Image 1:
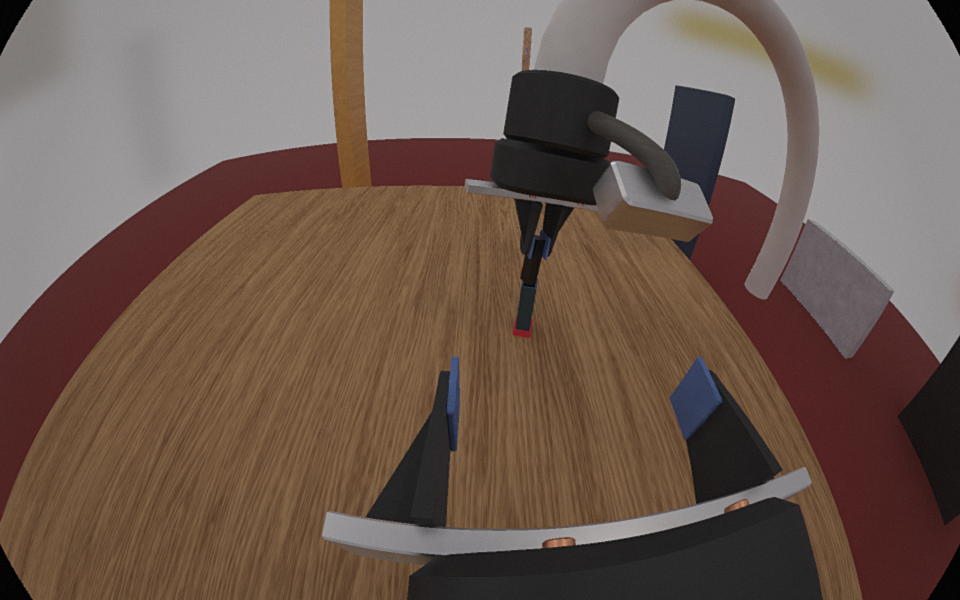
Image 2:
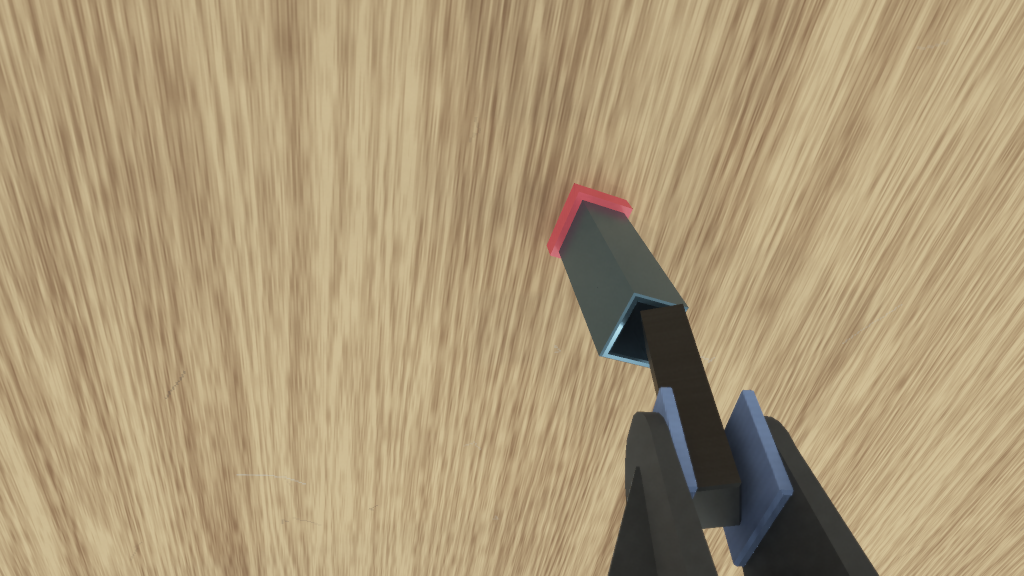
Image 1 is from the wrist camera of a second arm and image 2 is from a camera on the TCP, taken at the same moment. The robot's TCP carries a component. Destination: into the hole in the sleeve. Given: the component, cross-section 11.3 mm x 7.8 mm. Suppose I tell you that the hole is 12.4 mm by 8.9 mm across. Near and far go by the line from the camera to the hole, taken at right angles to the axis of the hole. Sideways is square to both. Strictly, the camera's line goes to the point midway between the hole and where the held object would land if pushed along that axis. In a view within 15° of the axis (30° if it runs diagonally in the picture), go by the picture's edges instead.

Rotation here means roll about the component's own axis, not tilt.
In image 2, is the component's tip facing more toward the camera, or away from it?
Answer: Away
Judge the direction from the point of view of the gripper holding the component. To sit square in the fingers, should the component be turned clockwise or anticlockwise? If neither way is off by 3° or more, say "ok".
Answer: Clockwise
